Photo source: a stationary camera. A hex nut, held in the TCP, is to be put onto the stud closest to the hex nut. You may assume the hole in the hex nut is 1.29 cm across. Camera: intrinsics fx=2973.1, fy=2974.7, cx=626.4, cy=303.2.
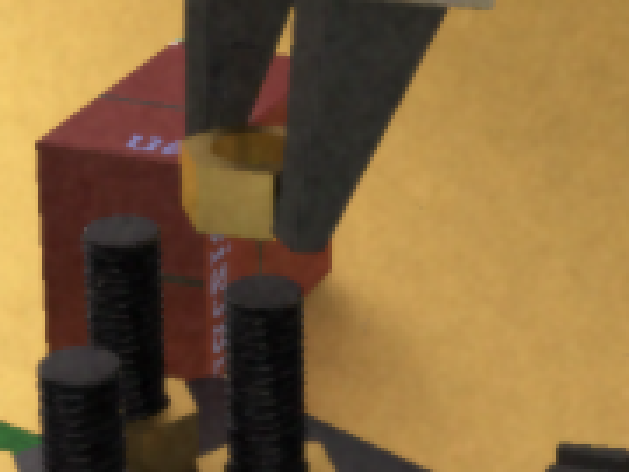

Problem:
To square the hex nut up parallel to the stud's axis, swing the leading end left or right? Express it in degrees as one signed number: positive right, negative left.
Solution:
1
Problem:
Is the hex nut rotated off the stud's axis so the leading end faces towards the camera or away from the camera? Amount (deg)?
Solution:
towards, 2°
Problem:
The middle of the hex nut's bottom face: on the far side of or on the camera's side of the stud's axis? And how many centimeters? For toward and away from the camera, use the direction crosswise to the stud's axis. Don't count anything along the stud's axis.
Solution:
far side, 0.18 cm
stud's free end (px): [263, 289]
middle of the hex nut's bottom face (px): [255, 214]
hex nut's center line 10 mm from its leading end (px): [255, 149]
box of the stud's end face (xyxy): [223, 273, 302, 306]
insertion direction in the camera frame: [-0.03, 0.91, 0.42]
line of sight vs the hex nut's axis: 69°
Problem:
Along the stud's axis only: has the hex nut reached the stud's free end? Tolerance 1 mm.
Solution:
no
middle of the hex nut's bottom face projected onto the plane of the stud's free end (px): [257, 284]
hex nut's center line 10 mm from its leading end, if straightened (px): [254, 150]
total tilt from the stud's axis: 2°
